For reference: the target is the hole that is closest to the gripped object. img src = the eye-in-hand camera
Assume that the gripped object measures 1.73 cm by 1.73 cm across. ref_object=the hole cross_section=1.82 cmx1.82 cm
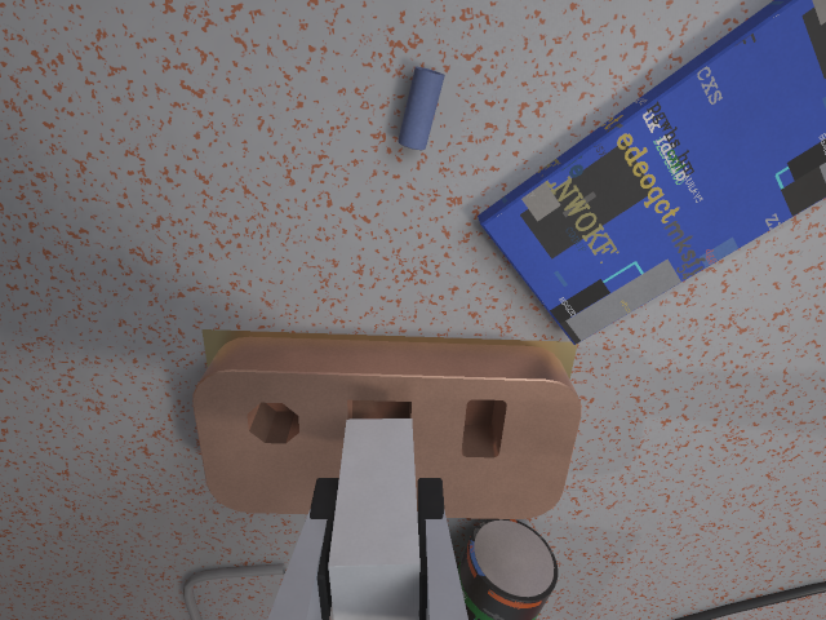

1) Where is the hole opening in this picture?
(379, 426)

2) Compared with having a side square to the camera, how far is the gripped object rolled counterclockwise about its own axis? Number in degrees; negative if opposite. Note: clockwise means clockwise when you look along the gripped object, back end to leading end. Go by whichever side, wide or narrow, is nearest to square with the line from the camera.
3

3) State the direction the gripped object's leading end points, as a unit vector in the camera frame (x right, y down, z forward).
[-0.03, -0.44, 0.90]

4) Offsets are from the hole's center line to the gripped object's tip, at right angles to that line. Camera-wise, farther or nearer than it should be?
Nearer

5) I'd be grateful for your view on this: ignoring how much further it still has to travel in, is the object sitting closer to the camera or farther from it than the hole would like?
closer

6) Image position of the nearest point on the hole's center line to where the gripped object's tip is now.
(377, 449)

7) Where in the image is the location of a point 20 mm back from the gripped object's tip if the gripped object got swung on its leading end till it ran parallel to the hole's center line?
(376, 501)

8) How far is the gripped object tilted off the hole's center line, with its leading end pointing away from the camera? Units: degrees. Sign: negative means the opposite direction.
0

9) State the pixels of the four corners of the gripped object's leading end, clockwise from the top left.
(346, 419), (412, 418), (411, 467), (349, 469)

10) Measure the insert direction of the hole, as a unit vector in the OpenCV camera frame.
[-0.01, -0.44, 0.90]

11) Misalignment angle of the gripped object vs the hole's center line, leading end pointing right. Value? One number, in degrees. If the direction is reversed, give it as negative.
-1

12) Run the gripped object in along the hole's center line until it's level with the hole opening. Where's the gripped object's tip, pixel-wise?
(381, 422)

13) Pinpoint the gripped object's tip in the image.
(380, 444)

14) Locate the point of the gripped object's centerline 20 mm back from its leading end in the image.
(378, 501)

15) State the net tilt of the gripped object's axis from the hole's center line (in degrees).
1

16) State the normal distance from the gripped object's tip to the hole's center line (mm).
1.8
